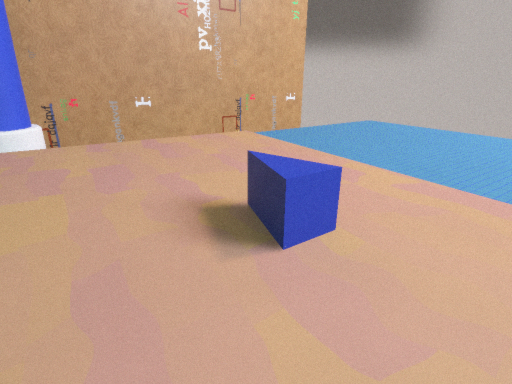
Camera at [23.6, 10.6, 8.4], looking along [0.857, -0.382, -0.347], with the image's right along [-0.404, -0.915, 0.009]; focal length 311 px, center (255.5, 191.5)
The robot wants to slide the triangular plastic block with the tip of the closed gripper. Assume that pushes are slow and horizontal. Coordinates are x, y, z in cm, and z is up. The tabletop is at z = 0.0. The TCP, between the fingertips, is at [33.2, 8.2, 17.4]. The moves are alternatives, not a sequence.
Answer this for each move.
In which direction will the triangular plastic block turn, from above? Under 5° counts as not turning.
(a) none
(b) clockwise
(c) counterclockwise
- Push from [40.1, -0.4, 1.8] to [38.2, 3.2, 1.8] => c
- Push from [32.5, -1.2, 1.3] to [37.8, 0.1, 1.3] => c
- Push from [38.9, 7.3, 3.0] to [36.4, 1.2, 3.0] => c
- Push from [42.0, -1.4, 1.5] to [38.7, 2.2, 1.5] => c
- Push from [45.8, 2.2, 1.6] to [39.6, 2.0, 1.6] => c
